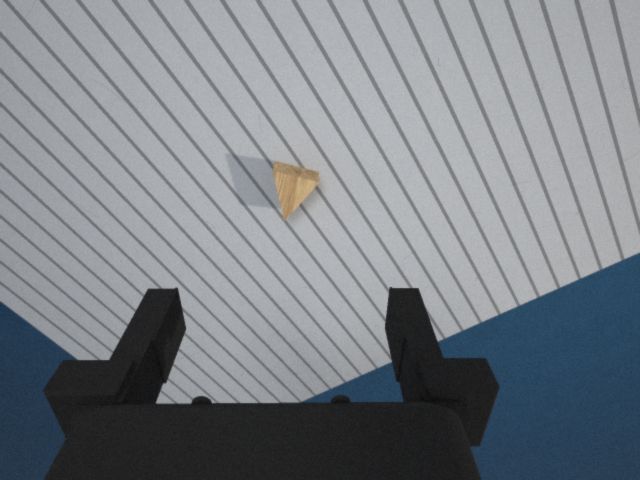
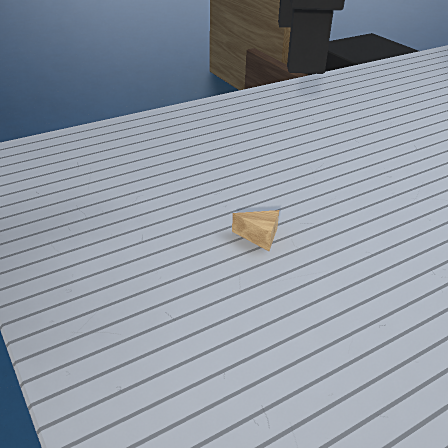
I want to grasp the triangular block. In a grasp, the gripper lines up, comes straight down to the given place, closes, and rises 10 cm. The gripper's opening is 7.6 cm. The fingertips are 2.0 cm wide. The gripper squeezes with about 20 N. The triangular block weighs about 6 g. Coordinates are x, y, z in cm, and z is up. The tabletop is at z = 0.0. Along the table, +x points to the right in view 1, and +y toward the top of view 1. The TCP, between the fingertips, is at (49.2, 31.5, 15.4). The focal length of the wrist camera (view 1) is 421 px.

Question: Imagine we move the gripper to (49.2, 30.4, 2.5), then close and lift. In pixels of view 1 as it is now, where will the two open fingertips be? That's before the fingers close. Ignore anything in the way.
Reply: (239, 191) and (356, 191)

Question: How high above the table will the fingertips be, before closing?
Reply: 2.5 cm

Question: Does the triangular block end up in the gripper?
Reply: No

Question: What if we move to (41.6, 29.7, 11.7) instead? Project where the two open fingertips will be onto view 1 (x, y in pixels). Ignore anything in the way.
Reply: (47, 289) and (211, 289)

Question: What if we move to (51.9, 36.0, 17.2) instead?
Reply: (236, 225) and (504, 225)

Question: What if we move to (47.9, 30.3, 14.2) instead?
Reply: (164, 313) and (350, 312)
